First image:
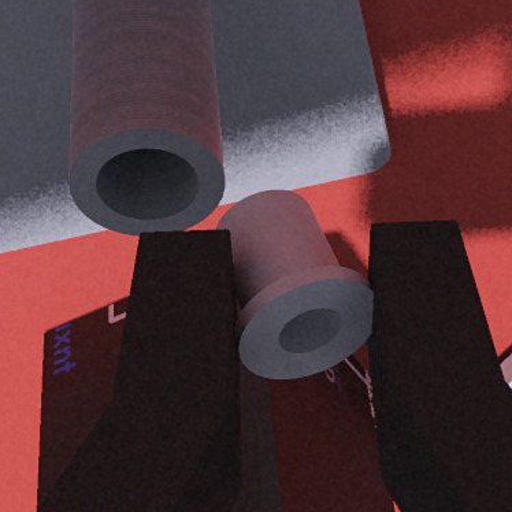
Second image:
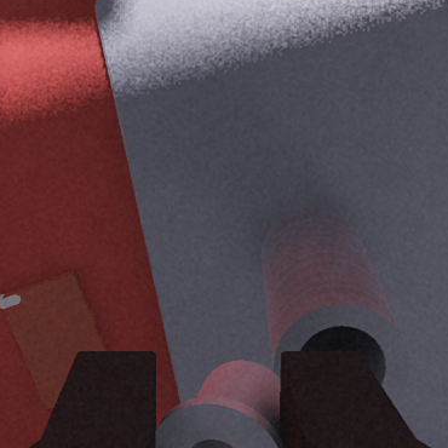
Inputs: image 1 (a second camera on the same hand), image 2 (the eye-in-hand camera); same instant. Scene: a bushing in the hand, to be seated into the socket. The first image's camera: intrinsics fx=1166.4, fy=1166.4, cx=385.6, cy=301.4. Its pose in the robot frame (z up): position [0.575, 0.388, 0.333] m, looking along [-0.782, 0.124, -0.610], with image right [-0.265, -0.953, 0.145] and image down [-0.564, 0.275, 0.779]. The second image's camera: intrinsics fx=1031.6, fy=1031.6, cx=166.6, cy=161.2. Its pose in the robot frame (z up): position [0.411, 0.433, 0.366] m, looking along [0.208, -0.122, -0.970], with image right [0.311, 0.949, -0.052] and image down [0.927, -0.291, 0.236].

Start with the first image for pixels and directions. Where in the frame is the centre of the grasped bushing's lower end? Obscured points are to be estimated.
[263, 227]
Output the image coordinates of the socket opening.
[148, 185]
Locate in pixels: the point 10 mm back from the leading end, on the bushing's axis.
[290, 287]
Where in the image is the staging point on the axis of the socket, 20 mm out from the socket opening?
[151, 310]
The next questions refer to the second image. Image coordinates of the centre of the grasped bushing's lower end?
[246, 403]
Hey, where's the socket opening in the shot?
[341, 367]
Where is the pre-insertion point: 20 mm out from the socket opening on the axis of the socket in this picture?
[359, 436]
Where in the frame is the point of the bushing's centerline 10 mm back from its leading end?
[228, 439]
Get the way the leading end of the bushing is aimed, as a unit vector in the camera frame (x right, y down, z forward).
[0.28, -0.24, 0.93]
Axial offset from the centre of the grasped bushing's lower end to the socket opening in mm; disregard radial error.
9.6 mm
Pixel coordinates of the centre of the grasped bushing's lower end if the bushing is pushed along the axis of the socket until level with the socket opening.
[244, 372]
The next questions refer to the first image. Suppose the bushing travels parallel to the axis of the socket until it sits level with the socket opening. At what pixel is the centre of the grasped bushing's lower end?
[257, 171]
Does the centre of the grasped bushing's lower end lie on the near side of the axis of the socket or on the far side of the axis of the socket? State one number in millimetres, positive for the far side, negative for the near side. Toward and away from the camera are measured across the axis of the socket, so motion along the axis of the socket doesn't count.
-1.4
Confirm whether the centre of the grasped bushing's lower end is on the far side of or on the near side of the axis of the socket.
near side
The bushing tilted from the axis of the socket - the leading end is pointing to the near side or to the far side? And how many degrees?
1° to the far side
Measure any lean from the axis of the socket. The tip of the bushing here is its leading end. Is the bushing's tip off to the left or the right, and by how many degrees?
The left, 13°
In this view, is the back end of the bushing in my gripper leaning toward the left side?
No
